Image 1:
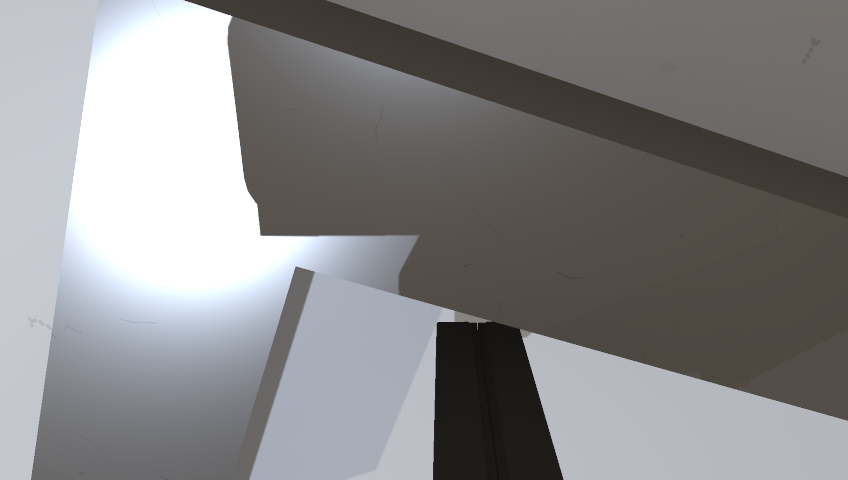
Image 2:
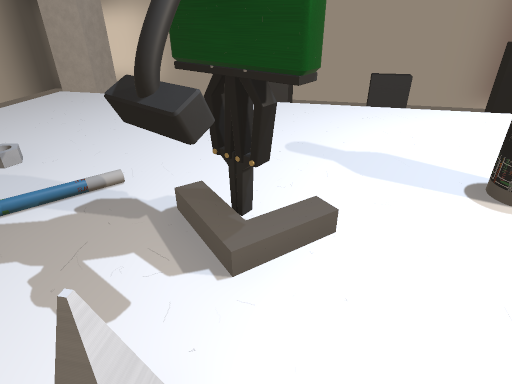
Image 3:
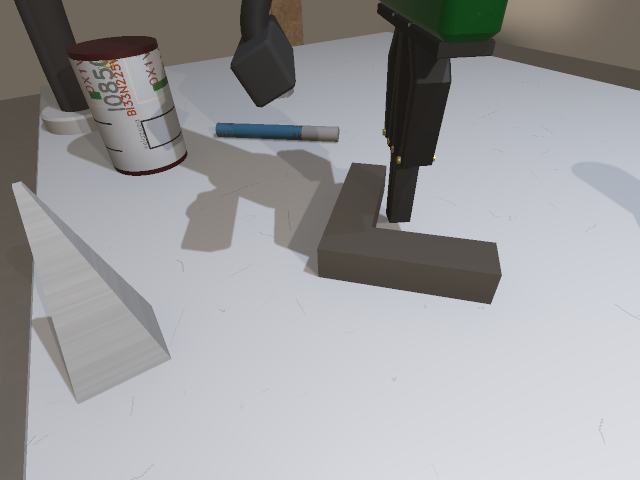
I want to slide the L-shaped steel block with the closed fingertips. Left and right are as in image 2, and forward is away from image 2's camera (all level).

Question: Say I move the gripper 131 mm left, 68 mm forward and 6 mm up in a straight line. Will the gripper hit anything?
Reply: Yes
